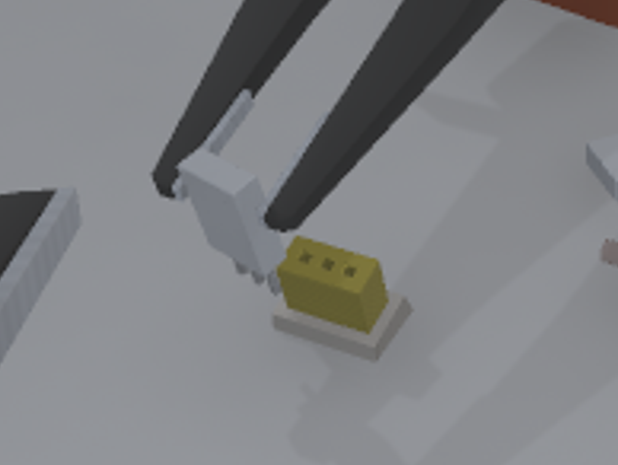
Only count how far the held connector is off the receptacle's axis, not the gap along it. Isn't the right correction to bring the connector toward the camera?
No

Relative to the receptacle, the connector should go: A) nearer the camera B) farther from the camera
B

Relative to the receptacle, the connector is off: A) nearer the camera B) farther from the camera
A

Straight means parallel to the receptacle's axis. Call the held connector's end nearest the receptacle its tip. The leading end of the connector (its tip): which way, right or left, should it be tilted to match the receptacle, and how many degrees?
Left, 3°

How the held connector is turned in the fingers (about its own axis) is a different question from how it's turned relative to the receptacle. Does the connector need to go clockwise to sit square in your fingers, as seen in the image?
No

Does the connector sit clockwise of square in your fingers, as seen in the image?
Yes

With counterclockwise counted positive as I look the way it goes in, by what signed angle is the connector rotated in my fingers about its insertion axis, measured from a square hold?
-16°

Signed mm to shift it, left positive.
-13.6 mm

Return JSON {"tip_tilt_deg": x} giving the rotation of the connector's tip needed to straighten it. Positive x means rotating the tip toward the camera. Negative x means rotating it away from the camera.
{"tip_tilt_deg": -8}

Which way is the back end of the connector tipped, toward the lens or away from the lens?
Away from the lens

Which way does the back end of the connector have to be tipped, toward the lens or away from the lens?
Toward the lens

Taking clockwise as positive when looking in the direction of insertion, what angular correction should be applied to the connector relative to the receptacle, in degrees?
-16°
